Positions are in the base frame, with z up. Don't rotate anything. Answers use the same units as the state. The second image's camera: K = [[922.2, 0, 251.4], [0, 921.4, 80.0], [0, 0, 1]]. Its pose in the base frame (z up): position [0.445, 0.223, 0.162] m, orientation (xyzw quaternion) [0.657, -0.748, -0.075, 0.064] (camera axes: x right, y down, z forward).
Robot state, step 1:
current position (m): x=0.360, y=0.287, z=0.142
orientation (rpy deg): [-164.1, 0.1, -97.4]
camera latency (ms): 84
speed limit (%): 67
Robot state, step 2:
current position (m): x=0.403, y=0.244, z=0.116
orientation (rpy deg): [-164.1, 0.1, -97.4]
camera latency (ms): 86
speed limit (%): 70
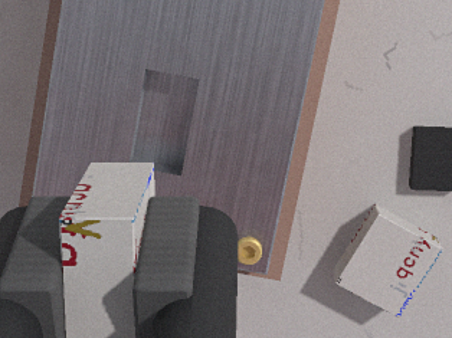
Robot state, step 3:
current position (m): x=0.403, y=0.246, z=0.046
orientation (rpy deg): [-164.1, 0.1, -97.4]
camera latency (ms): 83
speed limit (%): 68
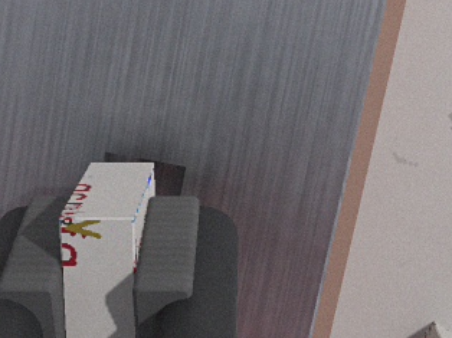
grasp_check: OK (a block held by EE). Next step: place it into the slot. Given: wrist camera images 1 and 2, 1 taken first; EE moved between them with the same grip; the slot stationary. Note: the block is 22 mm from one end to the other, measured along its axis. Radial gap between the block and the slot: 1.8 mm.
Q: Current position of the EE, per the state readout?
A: x=0.403, y=0.246, z=0.046
